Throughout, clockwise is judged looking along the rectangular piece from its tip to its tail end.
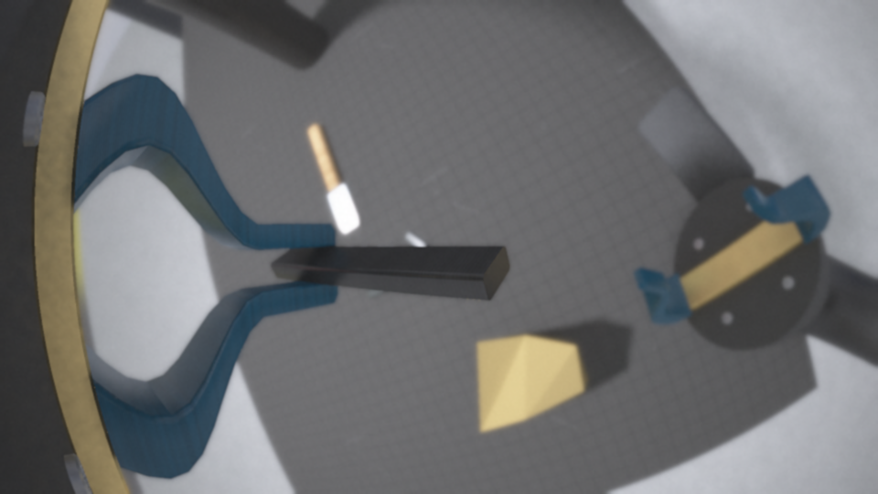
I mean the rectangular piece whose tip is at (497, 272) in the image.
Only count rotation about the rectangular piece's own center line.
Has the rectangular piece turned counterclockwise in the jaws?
Yes
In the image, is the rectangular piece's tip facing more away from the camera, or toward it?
Toward
